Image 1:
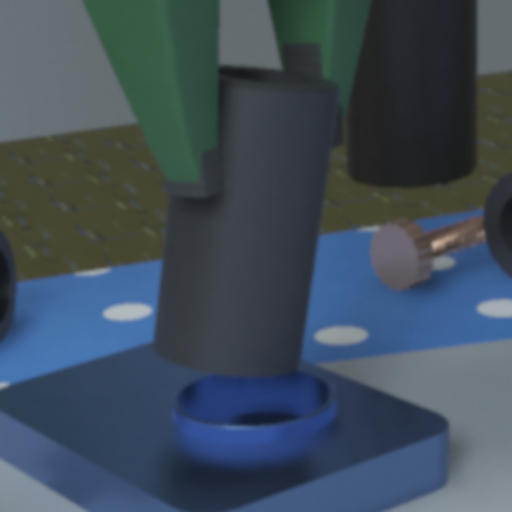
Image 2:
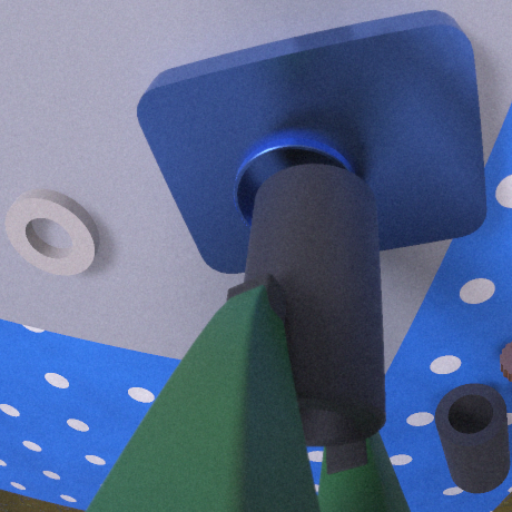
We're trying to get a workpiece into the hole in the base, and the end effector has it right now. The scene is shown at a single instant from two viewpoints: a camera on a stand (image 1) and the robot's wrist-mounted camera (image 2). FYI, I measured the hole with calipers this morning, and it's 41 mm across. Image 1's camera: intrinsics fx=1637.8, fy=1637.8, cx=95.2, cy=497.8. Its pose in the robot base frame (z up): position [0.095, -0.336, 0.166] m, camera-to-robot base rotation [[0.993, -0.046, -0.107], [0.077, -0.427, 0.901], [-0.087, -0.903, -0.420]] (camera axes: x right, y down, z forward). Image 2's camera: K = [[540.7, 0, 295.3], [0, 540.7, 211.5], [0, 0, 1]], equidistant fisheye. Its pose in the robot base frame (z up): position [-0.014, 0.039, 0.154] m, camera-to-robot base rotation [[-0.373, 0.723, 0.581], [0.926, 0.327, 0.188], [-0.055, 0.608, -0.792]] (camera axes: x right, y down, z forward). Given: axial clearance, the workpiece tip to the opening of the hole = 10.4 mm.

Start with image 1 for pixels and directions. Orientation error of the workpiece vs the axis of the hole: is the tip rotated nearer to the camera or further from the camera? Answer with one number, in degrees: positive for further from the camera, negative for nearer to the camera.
-4.0
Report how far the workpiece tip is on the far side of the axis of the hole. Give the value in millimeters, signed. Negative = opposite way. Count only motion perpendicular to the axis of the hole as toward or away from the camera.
+4.9
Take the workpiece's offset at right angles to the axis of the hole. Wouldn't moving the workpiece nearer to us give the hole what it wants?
Yes
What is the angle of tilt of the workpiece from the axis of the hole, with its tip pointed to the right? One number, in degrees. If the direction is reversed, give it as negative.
-10.1
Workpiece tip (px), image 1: [226, 353]
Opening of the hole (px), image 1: [253, 395]
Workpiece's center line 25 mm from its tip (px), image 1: [238, 262]
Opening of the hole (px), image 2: [295, 199]
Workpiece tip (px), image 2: [315, 208]
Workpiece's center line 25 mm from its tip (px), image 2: [313, 271]
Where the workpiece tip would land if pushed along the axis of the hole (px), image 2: [316, 189]
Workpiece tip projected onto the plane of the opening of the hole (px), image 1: [228, 390]
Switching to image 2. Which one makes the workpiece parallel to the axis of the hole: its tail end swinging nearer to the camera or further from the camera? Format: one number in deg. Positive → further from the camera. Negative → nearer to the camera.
-10.9
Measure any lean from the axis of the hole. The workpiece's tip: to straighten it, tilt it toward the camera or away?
Away, by 10.9°.
